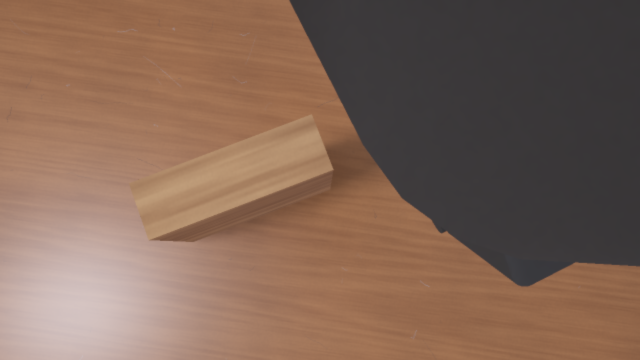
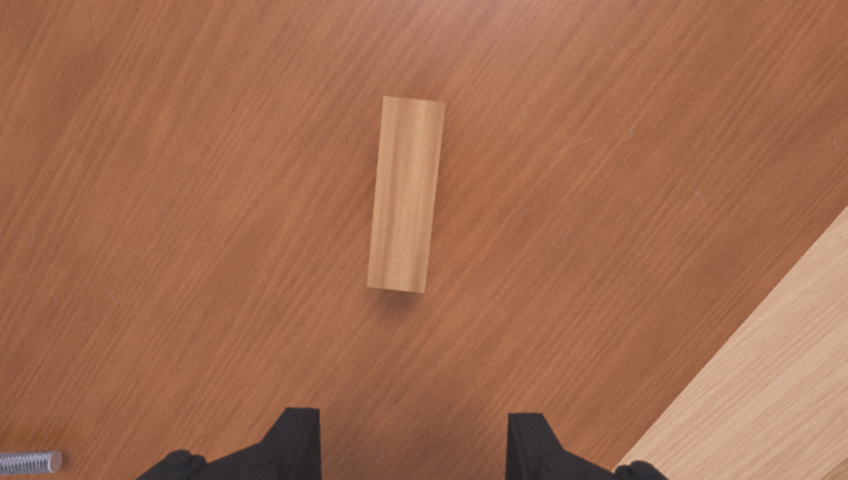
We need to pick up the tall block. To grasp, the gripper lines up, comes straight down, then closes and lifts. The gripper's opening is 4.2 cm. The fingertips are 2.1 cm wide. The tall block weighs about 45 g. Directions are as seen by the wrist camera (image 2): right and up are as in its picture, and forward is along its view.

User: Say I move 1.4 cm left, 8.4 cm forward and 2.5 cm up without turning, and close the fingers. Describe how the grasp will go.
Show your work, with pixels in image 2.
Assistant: Open fingertips: [322, 301] and [436, 303]
Their height above the table: 4.4 cm
Way in: clear.
The fingers overlap it by 2.0 cm from their tips.
They meet a corner or a slope.
That's too steep for friction to hold.
Answer: It slips out as the fingers close.
